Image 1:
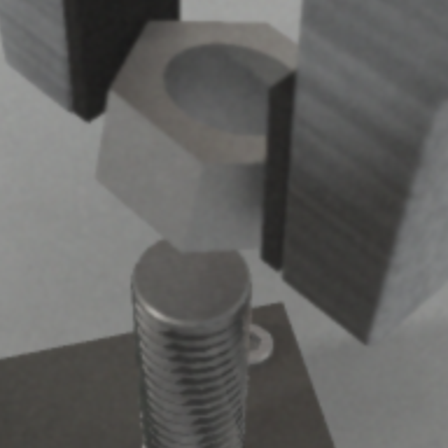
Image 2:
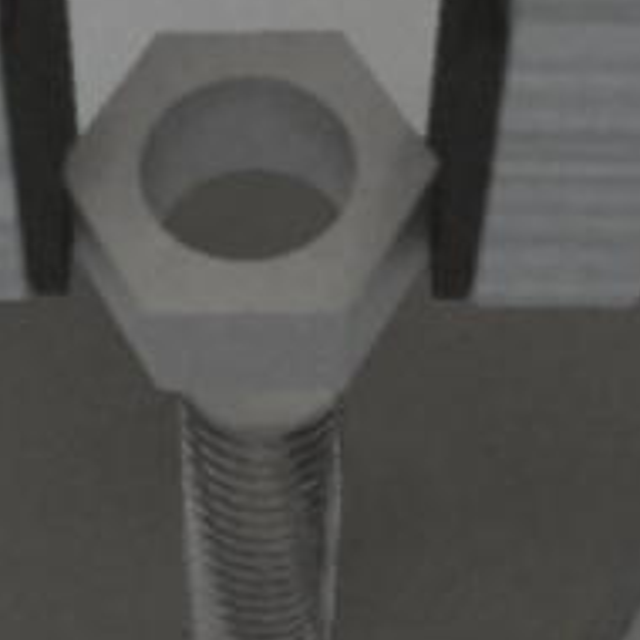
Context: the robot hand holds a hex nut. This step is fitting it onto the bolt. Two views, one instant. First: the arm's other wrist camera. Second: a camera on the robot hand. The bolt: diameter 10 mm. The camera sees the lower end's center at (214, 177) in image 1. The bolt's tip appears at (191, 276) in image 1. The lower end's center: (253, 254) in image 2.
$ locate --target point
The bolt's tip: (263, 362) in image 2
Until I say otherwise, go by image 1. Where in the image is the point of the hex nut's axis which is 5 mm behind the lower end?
(227, 126)
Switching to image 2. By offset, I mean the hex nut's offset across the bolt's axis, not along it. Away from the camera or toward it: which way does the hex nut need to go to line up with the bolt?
away
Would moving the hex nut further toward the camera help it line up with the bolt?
No
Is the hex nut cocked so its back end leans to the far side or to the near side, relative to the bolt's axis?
near side
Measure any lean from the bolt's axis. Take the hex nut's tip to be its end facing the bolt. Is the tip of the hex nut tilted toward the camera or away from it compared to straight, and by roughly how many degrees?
Away from the camera, 13°
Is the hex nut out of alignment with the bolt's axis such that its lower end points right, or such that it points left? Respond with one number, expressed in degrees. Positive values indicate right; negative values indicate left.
2
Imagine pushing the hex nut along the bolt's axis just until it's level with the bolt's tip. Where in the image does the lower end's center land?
(251, 386)
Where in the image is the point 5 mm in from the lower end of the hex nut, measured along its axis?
(250, 204)
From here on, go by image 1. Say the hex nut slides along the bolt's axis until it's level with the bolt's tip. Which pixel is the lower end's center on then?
(213, 268)
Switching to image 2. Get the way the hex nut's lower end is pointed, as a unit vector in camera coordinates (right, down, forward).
[0.03, 0.47, 0.88]
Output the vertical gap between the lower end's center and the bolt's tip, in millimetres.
11
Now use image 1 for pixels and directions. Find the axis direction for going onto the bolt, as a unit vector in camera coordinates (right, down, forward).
[-0.01, 0.65, 0.76]
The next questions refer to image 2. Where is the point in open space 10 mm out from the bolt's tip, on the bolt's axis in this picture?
(266, 243)
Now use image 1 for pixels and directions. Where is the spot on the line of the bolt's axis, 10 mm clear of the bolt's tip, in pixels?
(190, 194)
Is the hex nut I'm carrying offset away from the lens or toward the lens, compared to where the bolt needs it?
It's offset away from the lens.
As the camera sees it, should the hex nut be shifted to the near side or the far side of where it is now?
the near side
